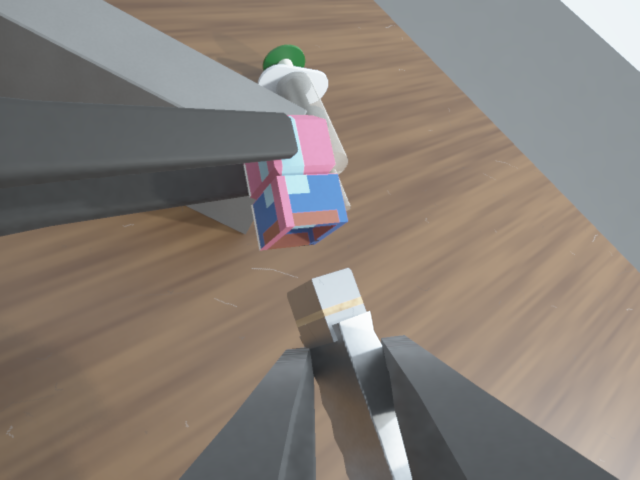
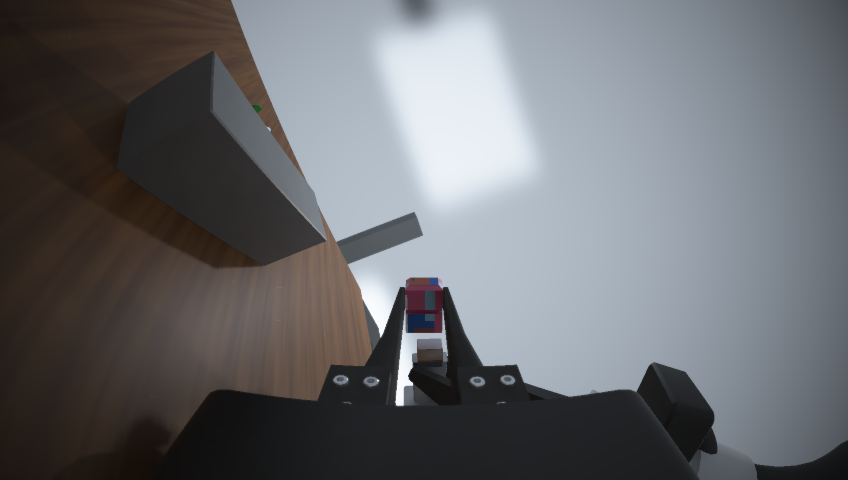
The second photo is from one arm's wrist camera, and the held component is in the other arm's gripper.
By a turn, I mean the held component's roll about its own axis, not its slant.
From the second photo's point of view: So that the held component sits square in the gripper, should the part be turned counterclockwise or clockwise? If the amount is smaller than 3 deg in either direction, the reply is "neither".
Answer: Clockwise
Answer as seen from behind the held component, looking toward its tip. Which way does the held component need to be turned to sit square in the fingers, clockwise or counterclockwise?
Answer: Counterclockwise
